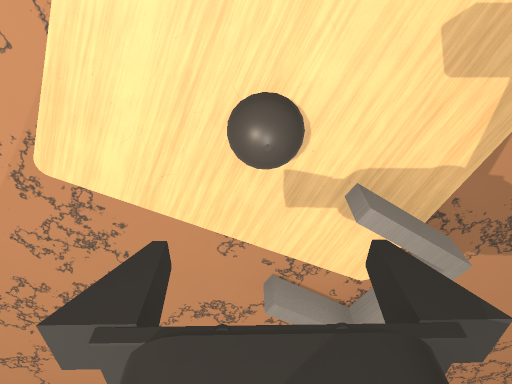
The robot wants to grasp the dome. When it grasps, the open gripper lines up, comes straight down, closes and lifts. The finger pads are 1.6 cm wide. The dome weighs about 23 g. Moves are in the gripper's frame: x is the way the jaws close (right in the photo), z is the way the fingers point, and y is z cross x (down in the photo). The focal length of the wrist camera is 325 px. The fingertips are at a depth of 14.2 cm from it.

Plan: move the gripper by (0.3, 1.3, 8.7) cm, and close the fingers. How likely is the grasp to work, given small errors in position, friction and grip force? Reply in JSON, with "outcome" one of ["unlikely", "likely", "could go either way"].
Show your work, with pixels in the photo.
Open fingertips: (201, 177) and (328, 177)
Their height above the table: 1.8 cm
Way in: clear.
The fingers overlap it by 0.1 cm from their tips.
They only catch its edge, so the first finger pushes it aside.
Answer: {"outcome": "unlikely"}

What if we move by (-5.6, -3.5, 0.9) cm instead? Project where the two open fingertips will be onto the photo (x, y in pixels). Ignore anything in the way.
(20, 173) and (241, 173)

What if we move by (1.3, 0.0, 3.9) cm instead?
(208, 202) and (369, 201)

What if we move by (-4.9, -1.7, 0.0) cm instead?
(40, 223) and (258, 222)

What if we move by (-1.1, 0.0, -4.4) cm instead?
(106, 352) and (376, 347)

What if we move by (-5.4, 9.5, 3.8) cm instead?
(119, 315) and (246, 314)

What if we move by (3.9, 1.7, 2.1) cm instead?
(257, 248) and (422, 247)

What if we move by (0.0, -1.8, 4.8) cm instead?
(182, 164) and (347, 164)

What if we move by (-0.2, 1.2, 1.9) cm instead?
(176, 245) and (348, 244)
